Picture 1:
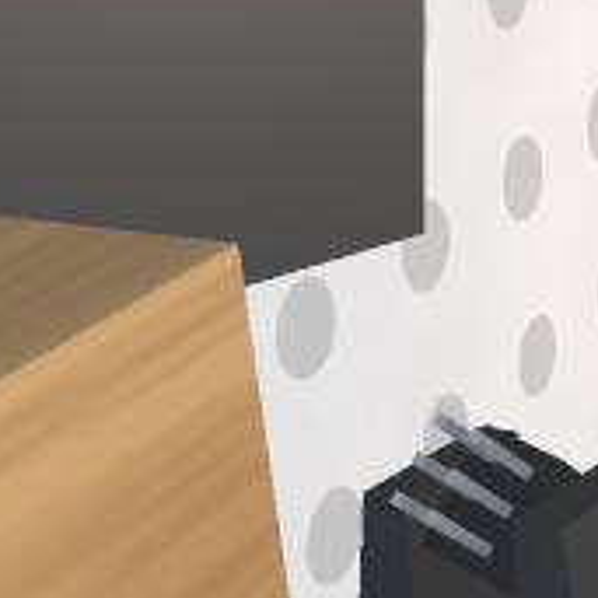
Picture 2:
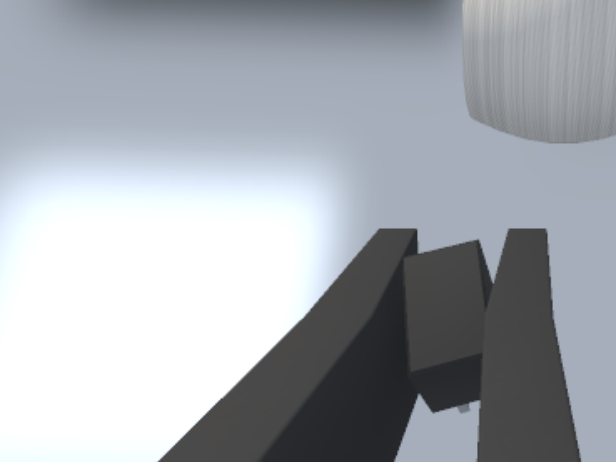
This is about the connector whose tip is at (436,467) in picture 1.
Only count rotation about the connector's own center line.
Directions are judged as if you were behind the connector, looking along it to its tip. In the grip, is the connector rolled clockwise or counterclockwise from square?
counterclockwise
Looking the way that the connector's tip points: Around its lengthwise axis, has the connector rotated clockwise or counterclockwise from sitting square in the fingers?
counterclockwise
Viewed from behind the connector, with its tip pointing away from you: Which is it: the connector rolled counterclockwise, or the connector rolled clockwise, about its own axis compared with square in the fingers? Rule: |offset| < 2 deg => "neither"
counterclockwise
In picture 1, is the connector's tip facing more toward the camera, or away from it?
toward
